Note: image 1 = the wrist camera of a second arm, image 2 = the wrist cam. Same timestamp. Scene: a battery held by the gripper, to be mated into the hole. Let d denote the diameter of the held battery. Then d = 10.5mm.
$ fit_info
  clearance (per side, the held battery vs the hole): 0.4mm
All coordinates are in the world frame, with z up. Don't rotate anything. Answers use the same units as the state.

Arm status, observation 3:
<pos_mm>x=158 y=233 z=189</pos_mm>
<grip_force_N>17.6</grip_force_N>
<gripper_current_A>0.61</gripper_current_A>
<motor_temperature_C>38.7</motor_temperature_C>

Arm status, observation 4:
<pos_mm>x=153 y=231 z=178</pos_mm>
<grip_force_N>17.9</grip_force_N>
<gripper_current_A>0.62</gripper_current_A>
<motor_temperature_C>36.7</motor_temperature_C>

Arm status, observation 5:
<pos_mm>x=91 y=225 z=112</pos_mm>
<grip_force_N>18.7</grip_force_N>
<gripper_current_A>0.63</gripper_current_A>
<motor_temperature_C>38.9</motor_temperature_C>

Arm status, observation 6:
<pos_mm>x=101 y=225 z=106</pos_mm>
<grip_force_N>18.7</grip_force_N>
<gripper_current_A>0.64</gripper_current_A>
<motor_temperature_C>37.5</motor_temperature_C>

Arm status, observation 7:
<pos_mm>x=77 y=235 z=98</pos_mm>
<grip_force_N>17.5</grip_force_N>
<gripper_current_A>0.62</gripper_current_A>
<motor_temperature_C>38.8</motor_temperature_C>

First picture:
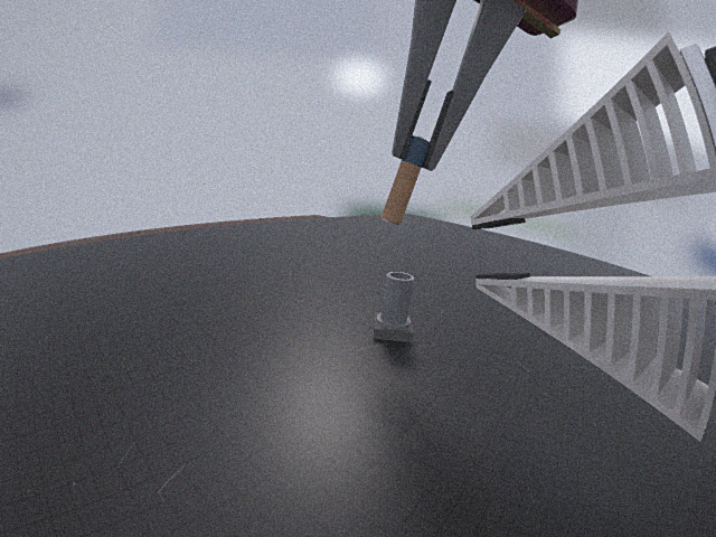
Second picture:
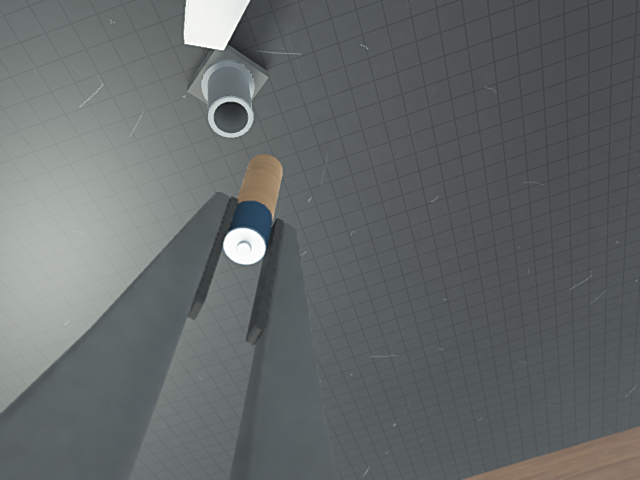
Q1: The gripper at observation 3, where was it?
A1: x=158 y=233 z=189

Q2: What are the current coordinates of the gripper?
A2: x=77 y=235 z=98
